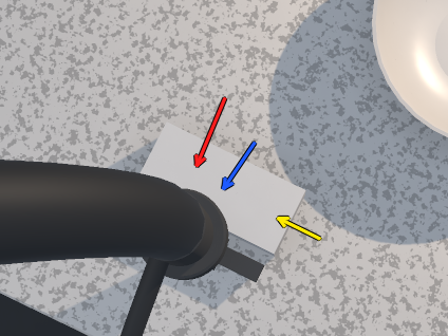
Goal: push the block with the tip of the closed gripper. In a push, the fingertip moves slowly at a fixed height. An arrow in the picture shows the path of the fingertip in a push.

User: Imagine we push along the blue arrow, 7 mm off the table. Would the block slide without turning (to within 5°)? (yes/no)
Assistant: yes
